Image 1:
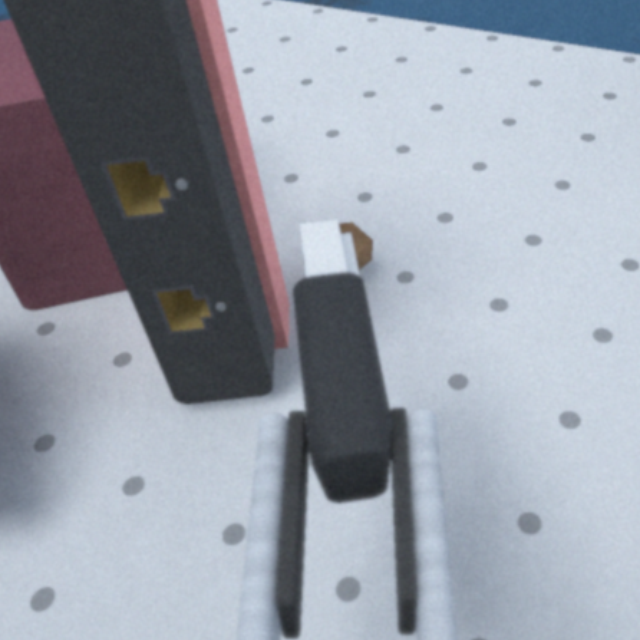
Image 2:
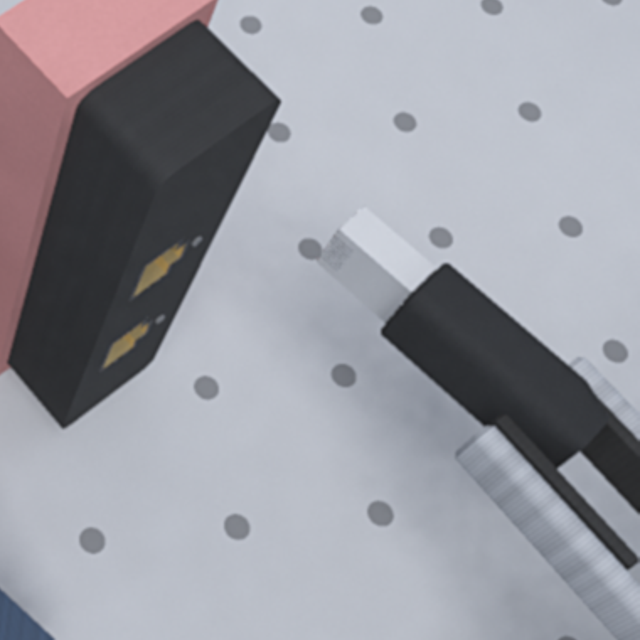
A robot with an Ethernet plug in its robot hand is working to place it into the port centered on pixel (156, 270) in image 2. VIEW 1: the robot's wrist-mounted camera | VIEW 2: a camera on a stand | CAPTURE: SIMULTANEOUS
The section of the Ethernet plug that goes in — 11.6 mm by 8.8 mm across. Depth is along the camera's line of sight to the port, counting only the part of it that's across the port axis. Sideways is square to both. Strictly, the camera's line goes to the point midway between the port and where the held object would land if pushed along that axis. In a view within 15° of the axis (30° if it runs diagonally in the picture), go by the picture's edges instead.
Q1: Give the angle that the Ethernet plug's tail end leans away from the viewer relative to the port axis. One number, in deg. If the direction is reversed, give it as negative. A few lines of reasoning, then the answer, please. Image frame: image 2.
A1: If it were straight, the Ethernet plug would be seen about 82° from end-on
It's seen about 84° from end-on
Its tail end leans 84 - 82 = 2° away from the viewer, so its tip points toward the viewer
Final answer: 2
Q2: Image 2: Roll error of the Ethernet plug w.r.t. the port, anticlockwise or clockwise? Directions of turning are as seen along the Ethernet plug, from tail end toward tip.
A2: clockwise
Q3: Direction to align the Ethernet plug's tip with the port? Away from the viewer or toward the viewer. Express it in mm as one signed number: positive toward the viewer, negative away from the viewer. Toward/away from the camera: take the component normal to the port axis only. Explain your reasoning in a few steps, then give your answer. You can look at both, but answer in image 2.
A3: Image 2: tip at [339, 233], port at [156, 270]
Image 1: tip at [320, 245], port at [135, 189]
Let g be the gap along the axis, d the offset away from image 2's camera, and s the offset to the right in image 2
s ≈ 25.1 mm
In image 2 it looks 15.2 mm out along the axis: 0.98 g + 0.2 d - 0.01 s = 15.2
In image 1 it looks 33.2 mm across the axis (right is positive): 0.82 d + 0.58 s = 33.2
Solving: g = 11.1 mm, d = 22.7 mm
Final answer: 22.7
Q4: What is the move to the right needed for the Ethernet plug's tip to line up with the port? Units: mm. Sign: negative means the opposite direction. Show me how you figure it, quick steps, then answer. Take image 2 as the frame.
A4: Tip at [339, 233], port at [156, 270]
Gap along the axis ≈ 11.1 mm
Pushed straight in, it lands at [291, 185]
Its miss has a component of 156.1 px to the right
Scale that way ≈ 6.22 px/mm
Offset = 156.1 / 6.22 = 25.1 mm
Final answer: -25.1
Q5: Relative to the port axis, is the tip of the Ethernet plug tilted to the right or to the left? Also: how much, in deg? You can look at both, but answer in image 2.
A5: left, 4 degrees
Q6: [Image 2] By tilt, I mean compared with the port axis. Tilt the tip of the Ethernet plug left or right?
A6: Right
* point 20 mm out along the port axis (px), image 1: [115, 263]
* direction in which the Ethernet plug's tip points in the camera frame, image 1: [-0.17, -0.64, 0.75]
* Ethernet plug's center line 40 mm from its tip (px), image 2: [539, 408]
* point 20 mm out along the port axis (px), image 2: [245, 367]
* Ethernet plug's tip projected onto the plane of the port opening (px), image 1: [320, 207]
